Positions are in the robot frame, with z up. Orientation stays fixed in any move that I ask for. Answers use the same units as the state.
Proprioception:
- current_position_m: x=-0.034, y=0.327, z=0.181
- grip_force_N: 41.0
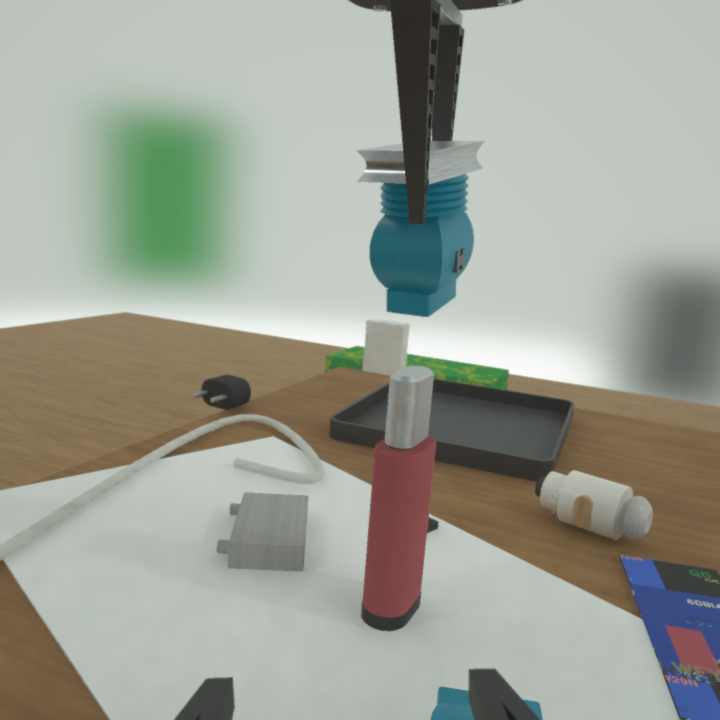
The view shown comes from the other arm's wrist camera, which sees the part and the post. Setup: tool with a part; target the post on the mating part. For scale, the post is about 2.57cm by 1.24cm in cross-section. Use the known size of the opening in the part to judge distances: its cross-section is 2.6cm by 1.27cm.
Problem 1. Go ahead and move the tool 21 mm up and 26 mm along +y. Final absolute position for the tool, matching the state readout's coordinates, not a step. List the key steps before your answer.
Now at x=-0.034, y=0.327, z=0.181
Move by x=0.000, y=0.026, z=0.021
x: -0.034 + 0.000 = -0.034
y: 0.327 + 0.026 = 0.353
z: 0.181 + 0.021 = 0.202
Final answer: x=-0.034, y=0.353, z=0.202
